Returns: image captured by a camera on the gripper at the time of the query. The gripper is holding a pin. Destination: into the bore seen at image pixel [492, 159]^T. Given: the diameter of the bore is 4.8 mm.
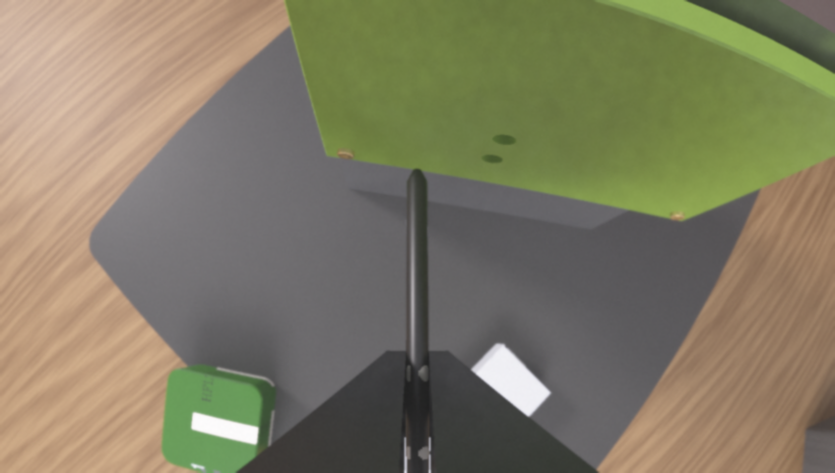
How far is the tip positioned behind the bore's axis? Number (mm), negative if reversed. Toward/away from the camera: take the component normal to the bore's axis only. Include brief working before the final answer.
Tip at (417, 170), bore at (492, 159)
Gap along the axis ≈ 7.2 mm
Pushed straight in, it lands at (422, 138)
Its miss has a component of 11.3 px toward the viewer
Scale that way ≈ 1.82 px/mm
Offset = 11.3 / 1.82 = 6.2 mm
Answer: -6.2
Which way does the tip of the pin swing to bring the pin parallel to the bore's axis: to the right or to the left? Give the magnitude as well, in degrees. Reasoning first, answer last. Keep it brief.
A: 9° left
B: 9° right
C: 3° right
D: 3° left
Tip at (417, 170)
50 mm back along its center line: (417, 427)
If it were straight, that would be at (378, 420)
The difference has a component of 40.5 px to the right
At about 5.4 px/mm, that's 40.5 / 5.4 = 7.5 mm
Its tail end leans asin(7.5 / 50) = 9° that way, so its tip points to the left
Answer: B
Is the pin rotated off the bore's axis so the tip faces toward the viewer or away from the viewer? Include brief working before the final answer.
If it were straight, the pin would be seen about 70° from end-on
It's seen about 65° from end-on
Its tail end leans 70 - 65 = 5° toward the viewer, so its tip points away from the viewer
Answer: Away
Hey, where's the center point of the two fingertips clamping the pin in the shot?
(417, 360)
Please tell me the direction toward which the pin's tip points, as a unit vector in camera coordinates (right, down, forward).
[0.00, -0.95, 0.30]
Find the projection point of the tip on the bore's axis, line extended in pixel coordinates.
(488, 189)
